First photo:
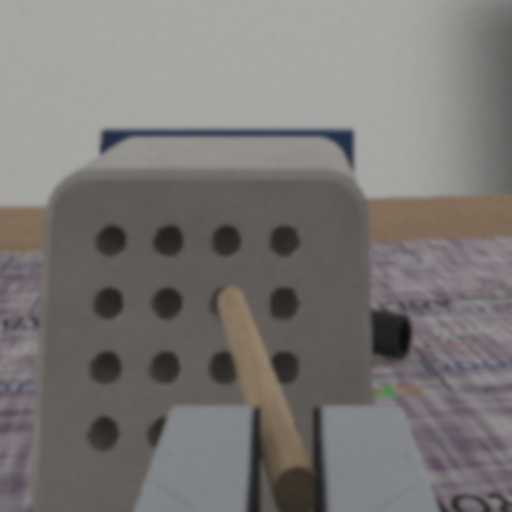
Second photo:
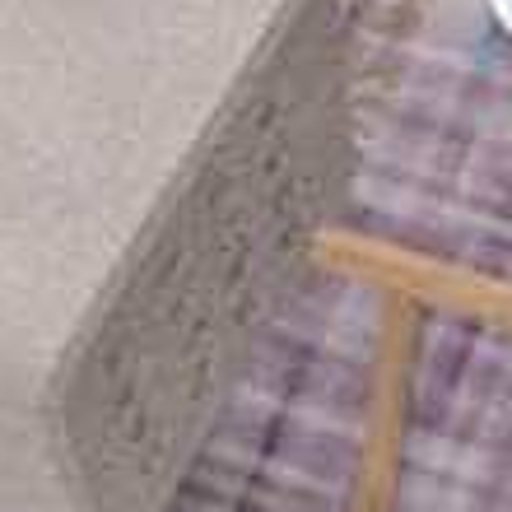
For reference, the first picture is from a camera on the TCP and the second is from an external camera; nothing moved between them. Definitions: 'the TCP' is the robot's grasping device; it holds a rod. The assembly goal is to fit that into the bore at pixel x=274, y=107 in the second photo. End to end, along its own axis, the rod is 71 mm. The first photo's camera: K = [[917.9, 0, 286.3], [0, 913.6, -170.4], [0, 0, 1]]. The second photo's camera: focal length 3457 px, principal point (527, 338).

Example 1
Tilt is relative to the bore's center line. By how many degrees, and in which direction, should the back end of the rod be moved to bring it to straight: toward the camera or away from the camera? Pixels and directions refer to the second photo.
2°, toward the camera

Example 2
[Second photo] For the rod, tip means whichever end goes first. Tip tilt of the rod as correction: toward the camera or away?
As correction, the tip should be tilted 2° away from the camera.

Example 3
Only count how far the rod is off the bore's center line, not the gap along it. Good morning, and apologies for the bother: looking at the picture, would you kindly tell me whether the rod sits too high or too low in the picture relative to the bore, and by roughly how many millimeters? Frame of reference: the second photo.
Too low, by 11 mm

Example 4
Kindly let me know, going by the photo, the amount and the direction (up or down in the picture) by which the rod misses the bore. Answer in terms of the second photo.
Down, 11 mm

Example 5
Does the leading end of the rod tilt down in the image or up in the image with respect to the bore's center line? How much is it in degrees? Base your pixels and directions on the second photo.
8° down

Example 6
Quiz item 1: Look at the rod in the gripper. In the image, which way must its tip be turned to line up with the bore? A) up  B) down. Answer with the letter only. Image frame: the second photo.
A

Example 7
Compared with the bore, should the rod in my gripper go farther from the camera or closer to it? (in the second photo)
It should go closer to the camera.

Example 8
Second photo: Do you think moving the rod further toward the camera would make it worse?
No
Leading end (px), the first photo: (230, 301)
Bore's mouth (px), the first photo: (284, 241)
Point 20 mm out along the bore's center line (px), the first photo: (284, 268)
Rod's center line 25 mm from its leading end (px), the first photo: (246, 346)
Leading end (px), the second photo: (318, 244)
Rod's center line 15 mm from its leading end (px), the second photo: (446, 286)
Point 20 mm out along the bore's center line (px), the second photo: (435, 186)
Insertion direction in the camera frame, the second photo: [-0.88, -0.44, 0.18]
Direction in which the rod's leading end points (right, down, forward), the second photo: [-0.94, -0.31, 0.14]
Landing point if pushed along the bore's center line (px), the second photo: (237, 204)
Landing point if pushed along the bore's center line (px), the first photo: (234, 285)

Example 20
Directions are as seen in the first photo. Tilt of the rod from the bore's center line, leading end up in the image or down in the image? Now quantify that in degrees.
1° down
